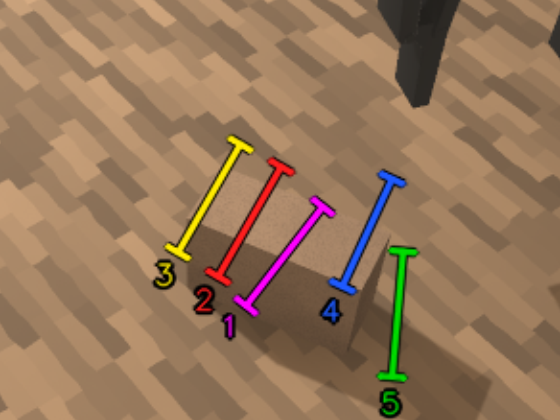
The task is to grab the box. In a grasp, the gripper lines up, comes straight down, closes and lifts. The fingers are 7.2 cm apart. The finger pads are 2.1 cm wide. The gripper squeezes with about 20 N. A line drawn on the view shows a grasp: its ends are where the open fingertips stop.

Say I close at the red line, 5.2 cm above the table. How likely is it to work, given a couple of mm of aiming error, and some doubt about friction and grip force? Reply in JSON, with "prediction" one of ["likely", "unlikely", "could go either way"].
{"prediction": "likely"}
